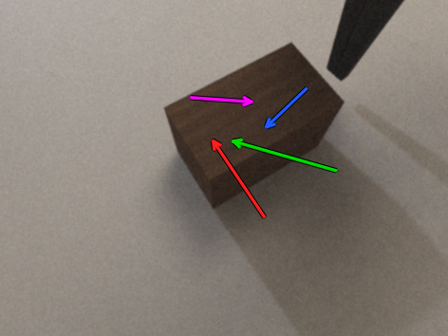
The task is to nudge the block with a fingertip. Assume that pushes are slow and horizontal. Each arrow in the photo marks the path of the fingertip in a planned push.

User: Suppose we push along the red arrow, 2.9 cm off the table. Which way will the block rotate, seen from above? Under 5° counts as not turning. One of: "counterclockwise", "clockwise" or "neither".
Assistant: clockwise
